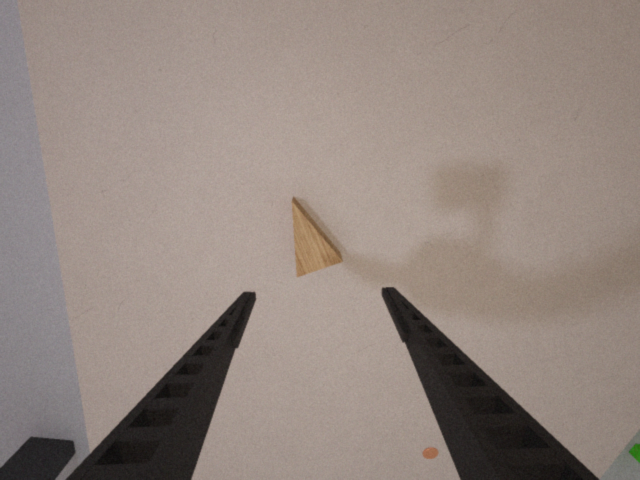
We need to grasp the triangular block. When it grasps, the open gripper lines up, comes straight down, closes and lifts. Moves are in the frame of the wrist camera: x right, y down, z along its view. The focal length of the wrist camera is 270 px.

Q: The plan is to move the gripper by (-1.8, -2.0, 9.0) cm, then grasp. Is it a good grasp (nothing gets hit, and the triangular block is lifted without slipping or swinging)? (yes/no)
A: no

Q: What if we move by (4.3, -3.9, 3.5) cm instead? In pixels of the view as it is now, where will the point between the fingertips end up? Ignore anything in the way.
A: (382, 225)

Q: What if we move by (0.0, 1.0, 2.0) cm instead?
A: (319, 303)

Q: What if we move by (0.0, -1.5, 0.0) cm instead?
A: (318, 265)
